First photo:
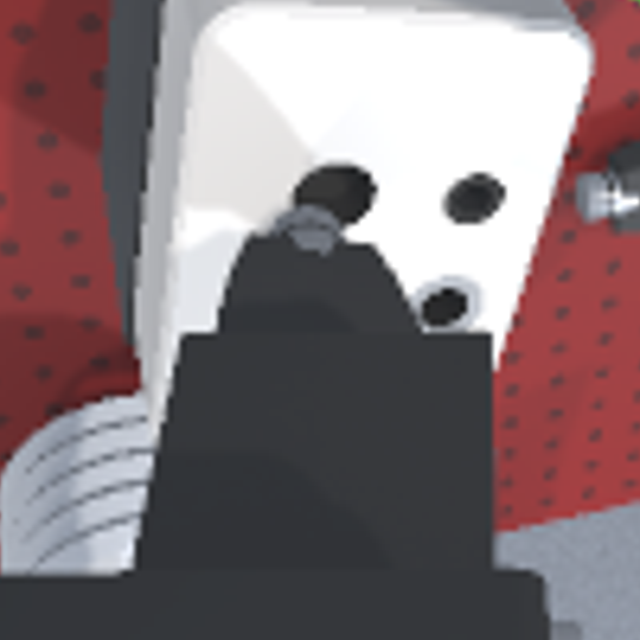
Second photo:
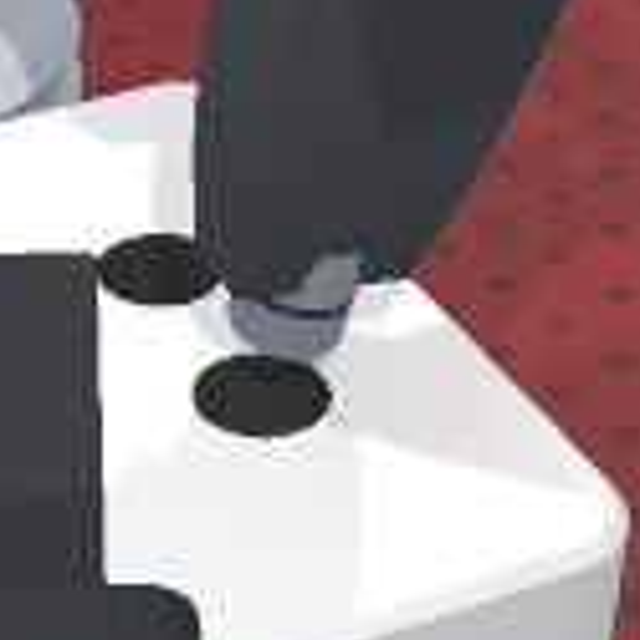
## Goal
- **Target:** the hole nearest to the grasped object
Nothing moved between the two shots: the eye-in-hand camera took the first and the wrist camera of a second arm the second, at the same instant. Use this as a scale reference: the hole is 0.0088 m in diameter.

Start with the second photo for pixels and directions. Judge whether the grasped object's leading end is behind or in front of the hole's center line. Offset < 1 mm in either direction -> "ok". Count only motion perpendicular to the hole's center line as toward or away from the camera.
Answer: behind
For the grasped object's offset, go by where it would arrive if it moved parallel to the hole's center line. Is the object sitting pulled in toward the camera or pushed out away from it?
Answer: Pushed out away from the camera, 4.0 mm.
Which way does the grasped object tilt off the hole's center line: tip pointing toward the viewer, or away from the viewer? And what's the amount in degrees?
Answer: away, 2°
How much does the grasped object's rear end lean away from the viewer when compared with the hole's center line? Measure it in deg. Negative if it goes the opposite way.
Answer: -2
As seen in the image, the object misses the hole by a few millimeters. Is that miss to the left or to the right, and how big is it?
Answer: To the right, 1.2 mm
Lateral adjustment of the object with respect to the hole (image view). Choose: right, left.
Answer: Left
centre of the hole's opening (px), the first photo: [333, 197]
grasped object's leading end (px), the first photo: [306, 236]
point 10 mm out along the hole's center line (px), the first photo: [354, 259]
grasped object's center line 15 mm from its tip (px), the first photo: [313, 320]
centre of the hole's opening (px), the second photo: [261, 394]
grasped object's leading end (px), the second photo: [283, 323]
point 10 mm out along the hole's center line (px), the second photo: [265, 267]
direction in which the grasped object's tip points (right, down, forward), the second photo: [-0.16, 0.77, 0.62]
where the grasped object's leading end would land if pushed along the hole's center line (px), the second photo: [281, 357]
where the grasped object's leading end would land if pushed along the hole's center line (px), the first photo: [301, 220]
